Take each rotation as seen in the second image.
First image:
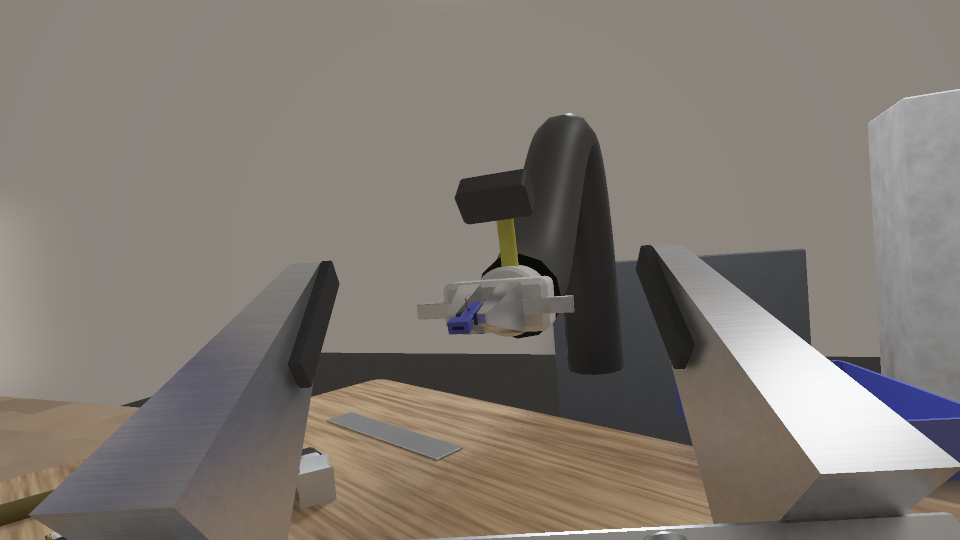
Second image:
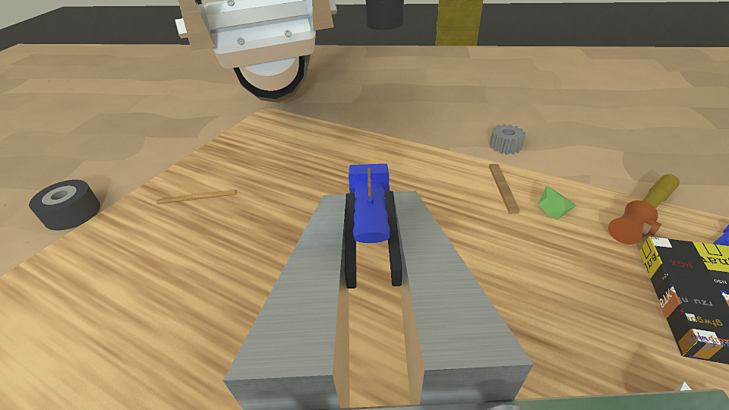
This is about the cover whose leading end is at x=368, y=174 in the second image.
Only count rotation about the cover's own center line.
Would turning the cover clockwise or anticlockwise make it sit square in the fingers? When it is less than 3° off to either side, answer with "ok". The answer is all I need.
ok
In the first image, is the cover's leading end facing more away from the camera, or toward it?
Toward
